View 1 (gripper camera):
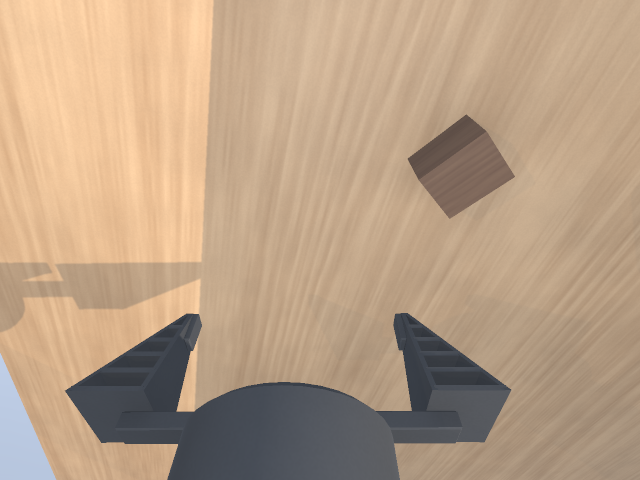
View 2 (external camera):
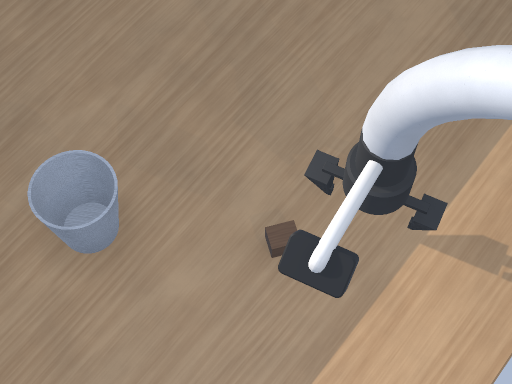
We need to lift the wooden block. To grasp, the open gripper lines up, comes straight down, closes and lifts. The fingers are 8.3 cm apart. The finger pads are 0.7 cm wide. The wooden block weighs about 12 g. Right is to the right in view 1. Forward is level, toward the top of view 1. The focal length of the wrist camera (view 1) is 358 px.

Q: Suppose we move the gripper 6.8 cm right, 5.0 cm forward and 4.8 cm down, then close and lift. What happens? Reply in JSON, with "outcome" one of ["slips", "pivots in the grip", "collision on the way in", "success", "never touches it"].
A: {"outcome": "success"}

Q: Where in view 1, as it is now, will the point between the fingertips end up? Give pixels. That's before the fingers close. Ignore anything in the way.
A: (447, 164)

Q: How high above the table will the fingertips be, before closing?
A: 0.9 cm

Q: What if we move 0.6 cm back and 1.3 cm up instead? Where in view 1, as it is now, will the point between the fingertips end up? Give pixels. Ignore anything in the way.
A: (296, 353)

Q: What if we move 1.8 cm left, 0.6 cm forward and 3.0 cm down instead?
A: (264, 264)

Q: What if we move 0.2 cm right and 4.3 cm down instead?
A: (305, 258)

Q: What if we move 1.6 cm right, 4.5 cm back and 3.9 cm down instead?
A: (331, 322)
